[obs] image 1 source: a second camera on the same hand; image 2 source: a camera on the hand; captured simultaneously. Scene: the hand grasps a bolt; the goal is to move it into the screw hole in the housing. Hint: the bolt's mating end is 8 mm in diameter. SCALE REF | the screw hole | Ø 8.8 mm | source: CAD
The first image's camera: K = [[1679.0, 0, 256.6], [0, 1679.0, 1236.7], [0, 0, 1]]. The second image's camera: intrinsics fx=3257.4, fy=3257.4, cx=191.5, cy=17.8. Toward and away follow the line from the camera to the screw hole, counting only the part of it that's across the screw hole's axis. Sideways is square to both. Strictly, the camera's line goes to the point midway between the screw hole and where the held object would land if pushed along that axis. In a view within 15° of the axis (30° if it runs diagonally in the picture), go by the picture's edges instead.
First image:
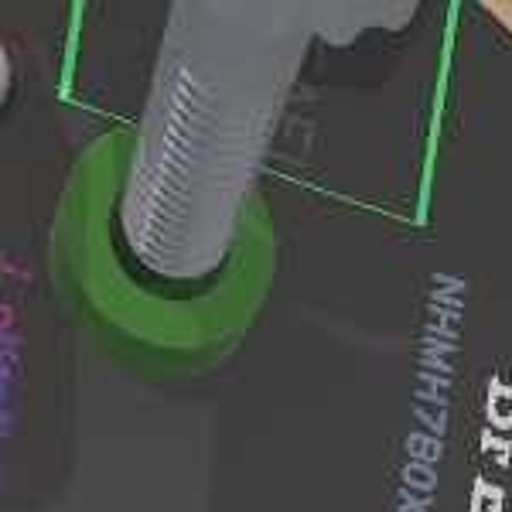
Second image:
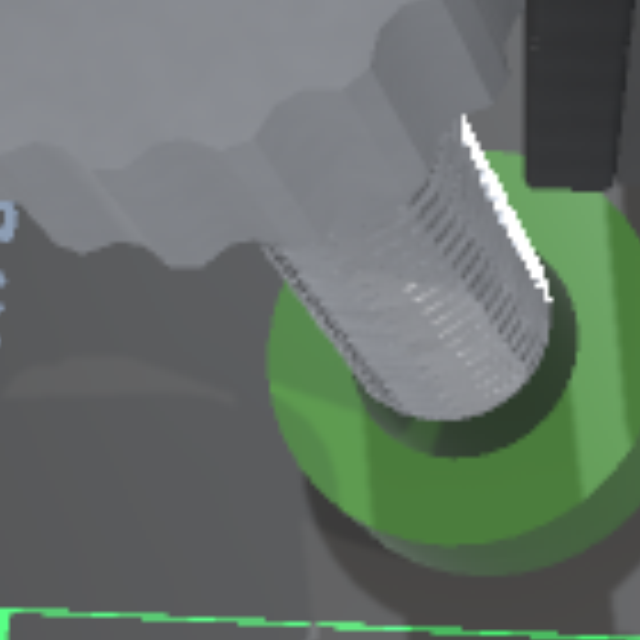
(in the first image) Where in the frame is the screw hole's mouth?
(169, 235)
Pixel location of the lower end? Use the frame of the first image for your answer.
(176, 222)
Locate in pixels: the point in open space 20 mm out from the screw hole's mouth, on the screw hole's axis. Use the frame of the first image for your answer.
(250, 52)
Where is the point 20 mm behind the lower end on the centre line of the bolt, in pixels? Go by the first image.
(237, 33)
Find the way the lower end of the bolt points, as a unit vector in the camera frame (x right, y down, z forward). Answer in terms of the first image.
[-0.22, -0.05, 0.97]
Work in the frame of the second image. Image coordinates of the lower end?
(448, 322)
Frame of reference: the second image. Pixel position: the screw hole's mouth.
(462, 343)
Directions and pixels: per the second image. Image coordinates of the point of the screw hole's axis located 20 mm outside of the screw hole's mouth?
(305, 168)
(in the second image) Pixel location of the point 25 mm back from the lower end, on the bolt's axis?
(291, 67)
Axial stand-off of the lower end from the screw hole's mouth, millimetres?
2.1 mm
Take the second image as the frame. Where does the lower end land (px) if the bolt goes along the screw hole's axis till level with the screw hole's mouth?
(462, 338)
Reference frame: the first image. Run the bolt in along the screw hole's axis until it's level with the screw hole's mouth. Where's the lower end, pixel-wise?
(169, 238)
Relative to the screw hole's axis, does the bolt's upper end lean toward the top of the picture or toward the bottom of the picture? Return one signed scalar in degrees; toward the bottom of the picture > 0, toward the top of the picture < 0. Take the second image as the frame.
-1
